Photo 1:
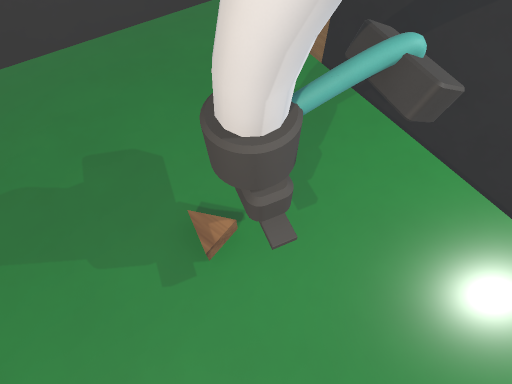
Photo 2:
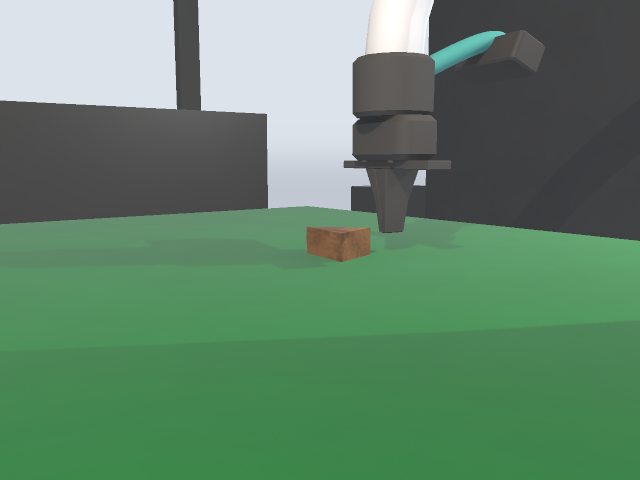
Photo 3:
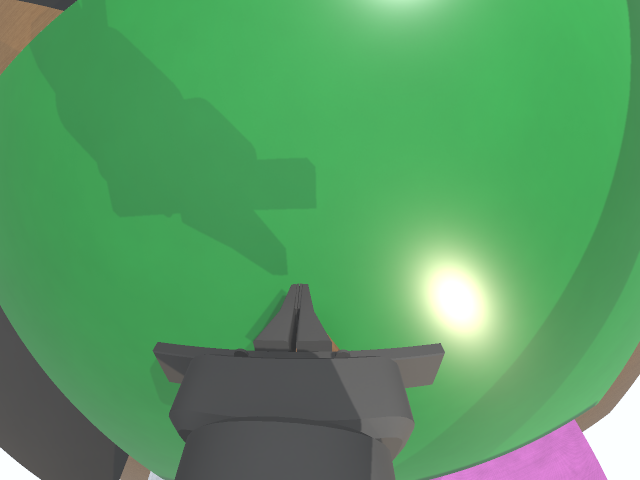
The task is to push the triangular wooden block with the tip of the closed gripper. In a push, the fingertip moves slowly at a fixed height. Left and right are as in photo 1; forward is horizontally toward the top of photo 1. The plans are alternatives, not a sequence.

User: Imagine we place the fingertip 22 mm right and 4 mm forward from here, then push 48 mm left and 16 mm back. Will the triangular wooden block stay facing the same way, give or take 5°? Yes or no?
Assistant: Yes

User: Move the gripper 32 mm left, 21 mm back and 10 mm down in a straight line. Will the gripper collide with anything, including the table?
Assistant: Yes

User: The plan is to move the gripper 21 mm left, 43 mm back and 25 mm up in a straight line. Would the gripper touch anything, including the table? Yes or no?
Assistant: No

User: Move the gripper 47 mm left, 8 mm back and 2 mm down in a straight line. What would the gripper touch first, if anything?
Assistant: The triangular wooden block
